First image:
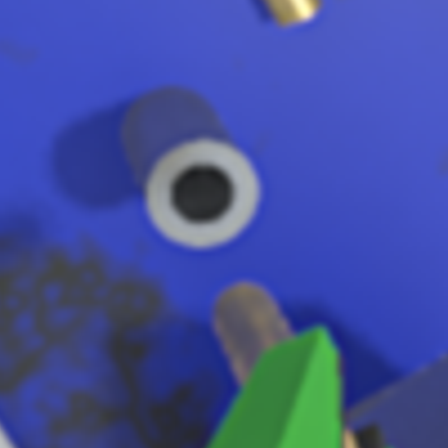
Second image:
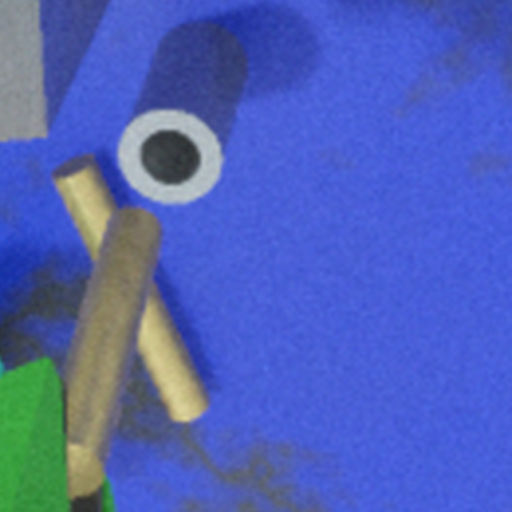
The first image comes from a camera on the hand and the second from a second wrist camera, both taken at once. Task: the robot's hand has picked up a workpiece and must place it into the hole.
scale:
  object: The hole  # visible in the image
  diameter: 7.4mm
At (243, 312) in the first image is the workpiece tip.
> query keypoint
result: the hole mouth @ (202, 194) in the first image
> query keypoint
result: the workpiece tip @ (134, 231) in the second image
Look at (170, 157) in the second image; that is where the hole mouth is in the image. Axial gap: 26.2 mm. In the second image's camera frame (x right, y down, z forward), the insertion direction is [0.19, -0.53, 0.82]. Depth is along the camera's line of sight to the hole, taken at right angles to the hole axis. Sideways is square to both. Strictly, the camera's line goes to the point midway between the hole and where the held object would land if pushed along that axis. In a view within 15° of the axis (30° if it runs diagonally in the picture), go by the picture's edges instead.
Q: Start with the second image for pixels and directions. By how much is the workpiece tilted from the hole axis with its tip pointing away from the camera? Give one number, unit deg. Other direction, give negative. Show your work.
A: If it were straight, the workpiece would be seen about 31° from end-on
It's seen about 34° from end-on
Its back end leans 34 - 31 = 3° away from the camera, so its tip points towards the camera
Answer: -3
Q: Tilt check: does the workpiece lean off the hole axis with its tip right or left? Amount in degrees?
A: 2 degrees left
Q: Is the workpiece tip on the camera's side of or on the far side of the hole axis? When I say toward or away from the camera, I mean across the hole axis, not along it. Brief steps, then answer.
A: The second image: tip at (134, 231), hole at (170, 157)
The first image: tip at (243, 312), hole at (202, 194)
Let g be the gap along the axis, d the offset away from the second image's camera, and s the offset to the right in the second image
s ≈ -1.1 mm
In the second image it looks 8.6 mm out along the axis: 0.48 g + 0.88 d = 8.6
In the first image it looks 12.5 mm out along the axis: 0.33 g - 0.75 d - 0.58 s = 12.5
Solving: g = 26.0 mm, d = -4.4 mm
Answer: Camera's side
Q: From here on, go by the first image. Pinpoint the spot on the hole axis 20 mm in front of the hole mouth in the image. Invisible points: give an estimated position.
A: (232, 251)
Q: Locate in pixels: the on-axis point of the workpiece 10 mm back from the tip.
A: (259, 343)
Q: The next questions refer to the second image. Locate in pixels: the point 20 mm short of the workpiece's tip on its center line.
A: (104, 341)
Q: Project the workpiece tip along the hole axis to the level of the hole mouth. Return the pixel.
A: (172, 122)
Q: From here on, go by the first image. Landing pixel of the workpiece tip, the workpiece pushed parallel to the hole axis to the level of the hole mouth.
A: (203, 232)
